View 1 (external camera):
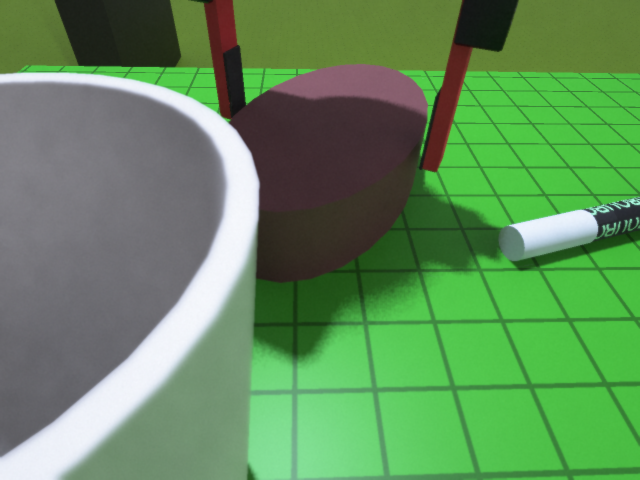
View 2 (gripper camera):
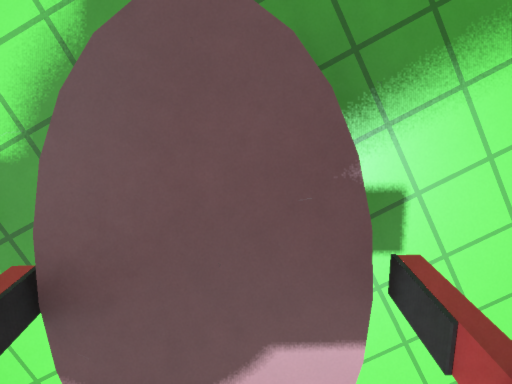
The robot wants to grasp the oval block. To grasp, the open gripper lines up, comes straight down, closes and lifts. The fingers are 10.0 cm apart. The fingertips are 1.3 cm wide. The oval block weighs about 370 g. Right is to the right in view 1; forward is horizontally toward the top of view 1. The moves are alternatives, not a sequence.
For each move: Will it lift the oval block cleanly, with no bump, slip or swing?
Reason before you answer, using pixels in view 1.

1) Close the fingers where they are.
Open fingertips: (240, 116) and (421, 162)
Their height above the table: 2.8 cm
Way in: clear.
The fingers overlap it by 1.1 cm from their tips.
Width at the pads: 8.8 cm
Once gripped, the pads press on it head-on.
Weight: about 370 g
Center of mass: (329, 152), 0.1 cm horizontally from the middle of where it's gripped
The pads can hold that.
Answer: Yes.

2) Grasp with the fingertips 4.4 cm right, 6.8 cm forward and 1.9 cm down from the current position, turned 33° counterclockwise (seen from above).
Open fingertips: (314, 116) and (460, 109)
Their height above the table: 0.9 cm
Way in: a finger hits the oval block at (313, 71).
Answer: No.

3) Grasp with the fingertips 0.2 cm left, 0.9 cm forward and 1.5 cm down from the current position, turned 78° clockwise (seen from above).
Open fingertips: (297, 211) and (336, 114)
Their height above the table: 1.2 cm
Way in: a finger hits the oval block at (349, 74).
Answer: No.

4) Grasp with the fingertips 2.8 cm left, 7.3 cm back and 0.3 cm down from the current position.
Open fingertips: (148, 204) and (378, 284)
Their height above the table: 2.5 cm
Way in: clear.
The fingers overlap it by 1.4 cm from their tips.
They meet a corner or a slope.
That's too steep for friction to hold.
Answer: No.

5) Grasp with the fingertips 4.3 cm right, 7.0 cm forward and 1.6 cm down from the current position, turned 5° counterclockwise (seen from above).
Open fingertips: (317, 95) and (466, 122)
Their height above the table: 1.2 cm
Way in: clear.
The fingers overlap it by 2.7 cm from their tips.
They only catch its edge, so the first finger pushes it aside.
Answer: No.
